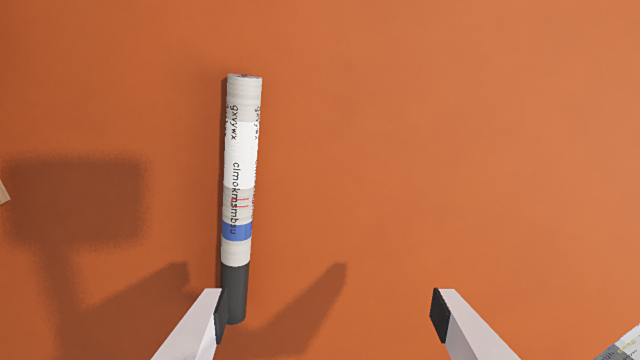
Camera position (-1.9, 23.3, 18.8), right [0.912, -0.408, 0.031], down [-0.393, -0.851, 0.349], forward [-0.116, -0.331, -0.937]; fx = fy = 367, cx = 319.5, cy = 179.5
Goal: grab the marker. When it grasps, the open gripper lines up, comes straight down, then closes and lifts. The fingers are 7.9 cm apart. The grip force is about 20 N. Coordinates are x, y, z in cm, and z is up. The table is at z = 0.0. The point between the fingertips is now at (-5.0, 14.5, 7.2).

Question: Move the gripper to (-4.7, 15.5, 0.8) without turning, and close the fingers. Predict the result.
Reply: A finger hits the marker on the way in.

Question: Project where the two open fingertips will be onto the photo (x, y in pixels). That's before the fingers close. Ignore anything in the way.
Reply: (248, 207) and (395, 208)

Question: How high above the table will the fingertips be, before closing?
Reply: 0.8 cm

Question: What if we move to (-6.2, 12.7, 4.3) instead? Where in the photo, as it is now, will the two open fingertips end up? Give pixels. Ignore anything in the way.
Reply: (236, 299) and (400, 299)

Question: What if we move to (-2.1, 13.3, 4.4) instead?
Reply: (310, 258) and (480, 259)
